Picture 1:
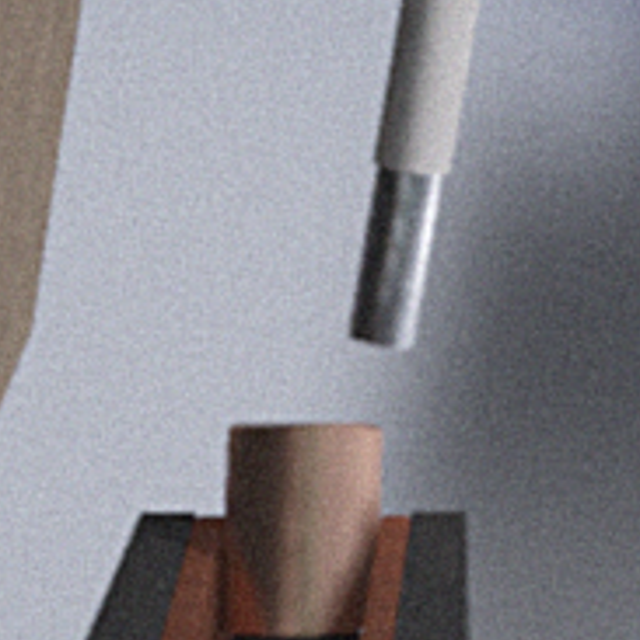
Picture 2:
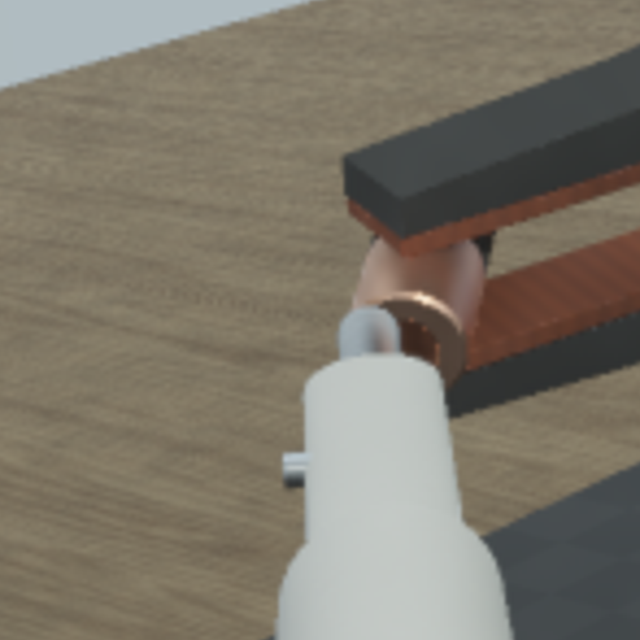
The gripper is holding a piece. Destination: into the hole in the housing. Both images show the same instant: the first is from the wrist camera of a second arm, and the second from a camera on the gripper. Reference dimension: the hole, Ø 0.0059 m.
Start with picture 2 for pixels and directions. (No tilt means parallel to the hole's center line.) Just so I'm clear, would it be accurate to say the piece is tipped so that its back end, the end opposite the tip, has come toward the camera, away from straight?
Yes

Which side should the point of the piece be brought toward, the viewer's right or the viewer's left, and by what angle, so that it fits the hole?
The viewer's right, 7°

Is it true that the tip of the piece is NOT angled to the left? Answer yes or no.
no

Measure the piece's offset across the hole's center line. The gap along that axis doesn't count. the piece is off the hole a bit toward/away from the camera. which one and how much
toward, 4.3 mm

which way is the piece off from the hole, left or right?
left
